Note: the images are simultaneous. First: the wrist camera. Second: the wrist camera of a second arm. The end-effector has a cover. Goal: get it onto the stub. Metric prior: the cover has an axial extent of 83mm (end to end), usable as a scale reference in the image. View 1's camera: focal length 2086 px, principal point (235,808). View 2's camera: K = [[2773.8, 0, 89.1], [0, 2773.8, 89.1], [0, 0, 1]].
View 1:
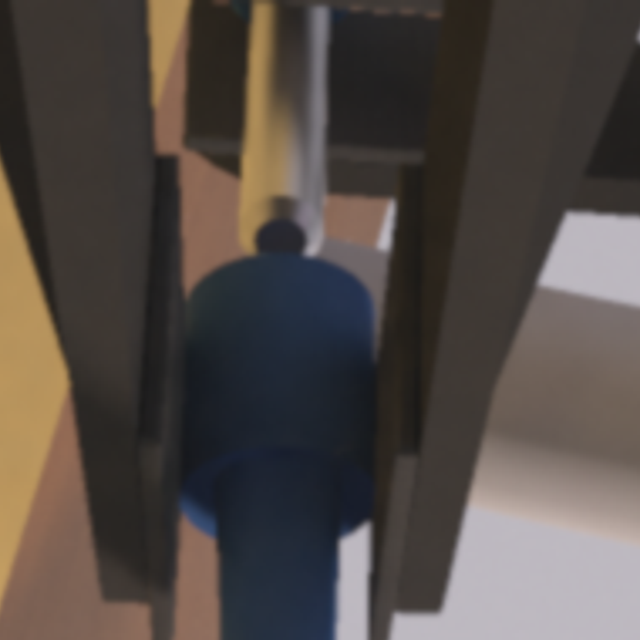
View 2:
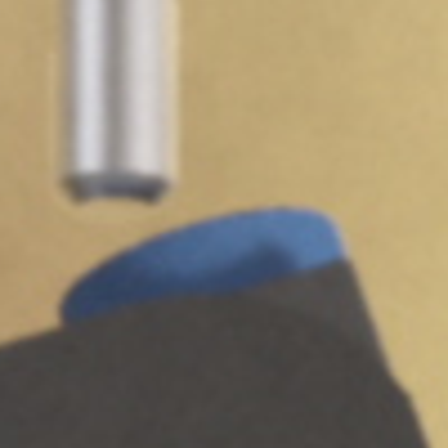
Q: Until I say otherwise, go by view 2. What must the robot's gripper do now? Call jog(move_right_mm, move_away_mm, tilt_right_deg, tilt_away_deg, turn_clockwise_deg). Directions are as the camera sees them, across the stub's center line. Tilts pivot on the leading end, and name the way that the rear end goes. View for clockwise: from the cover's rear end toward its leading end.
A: jog(-4.2, 0.2, -16, 2, 0)
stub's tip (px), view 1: (280,241)
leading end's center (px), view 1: (279,310)
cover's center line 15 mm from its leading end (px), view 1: (278,475)
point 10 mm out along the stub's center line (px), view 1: (277,321)
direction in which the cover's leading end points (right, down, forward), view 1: [0.01, -0.92, 0.39]
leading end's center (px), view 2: (195,267)
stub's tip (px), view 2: (113,211)
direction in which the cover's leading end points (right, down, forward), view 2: [-0.28, -0.89, 0.37]
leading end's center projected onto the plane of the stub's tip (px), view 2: (195,209)
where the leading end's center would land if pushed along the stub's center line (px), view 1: (280,286)
